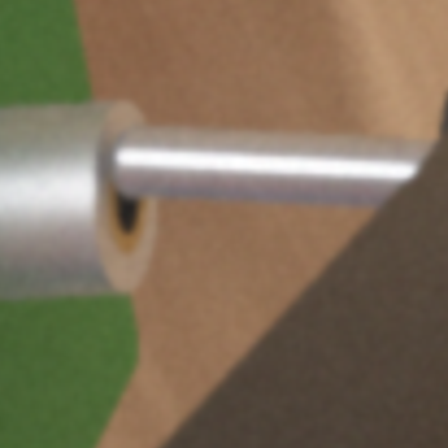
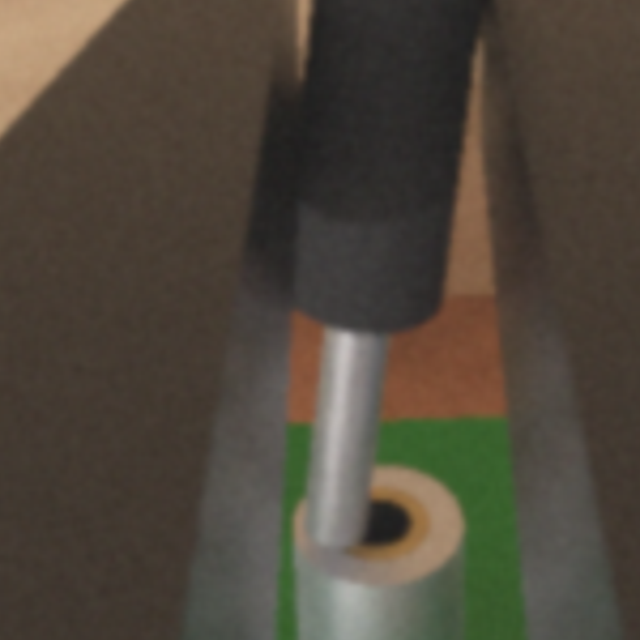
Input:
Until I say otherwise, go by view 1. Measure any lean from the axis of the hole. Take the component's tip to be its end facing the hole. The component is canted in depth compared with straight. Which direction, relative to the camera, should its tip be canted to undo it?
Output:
Away from the camera
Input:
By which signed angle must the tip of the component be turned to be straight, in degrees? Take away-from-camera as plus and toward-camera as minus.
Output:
+4°
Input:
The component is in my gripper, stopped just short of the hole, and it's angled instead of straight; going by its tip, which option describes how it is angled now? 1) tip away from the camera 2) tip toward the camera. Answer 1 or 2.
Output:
2
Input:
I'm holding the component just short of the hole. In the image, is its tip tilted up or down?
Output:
Up
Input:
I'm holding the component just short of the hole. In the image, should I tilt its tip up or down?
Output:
Down
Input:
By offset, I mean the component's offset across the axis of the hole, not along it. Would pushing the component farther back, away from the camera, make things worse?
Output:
No
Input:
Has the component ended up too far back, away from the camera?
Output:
No
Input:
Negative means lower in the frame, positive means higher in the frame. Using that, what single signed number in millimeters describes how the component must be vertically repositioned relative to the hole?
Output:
-2.0 mm
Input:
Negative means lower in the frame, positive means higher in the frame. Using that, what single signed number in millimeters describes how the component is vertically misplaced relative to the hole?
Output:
+2.0 mm
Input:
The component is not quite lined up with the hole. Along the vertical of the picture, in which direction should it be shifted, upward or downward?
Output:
Downward
